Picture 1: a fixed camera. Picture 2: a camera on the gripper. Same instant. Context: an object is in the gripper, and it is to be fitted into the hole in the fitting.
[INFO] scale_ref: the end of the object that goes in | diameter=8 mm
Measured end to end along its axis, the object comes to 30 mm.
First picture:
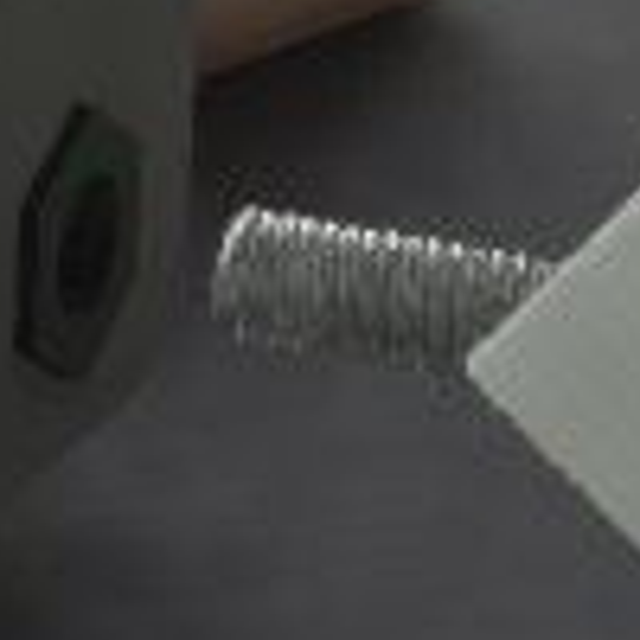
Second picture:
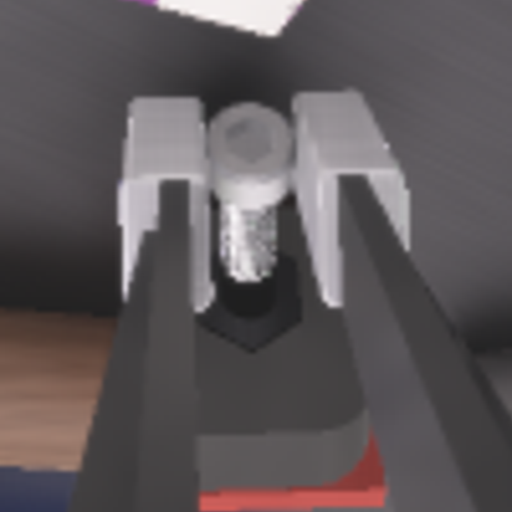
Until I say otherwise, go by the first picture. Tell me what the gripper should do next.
It's lined up and straight, so push it straight in.
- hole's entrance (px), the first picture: [89, 245]
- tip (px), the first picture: [237, 271]
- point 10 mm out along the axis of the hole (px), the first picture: [244, 273]
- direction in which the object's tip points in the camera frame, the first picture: [-0.87, -0.18, 0.46]
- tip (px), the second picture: [247, 256]
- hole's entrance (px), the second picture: [248, 289]
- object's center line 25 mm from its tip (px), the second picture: [249, 159]
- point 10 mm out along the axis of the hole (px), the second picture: [249, 254]
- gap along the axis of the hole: 9 mm
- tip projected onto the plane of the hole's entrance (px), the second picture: [247, 289]
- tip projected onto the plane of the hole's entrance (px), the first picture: [90, 245]
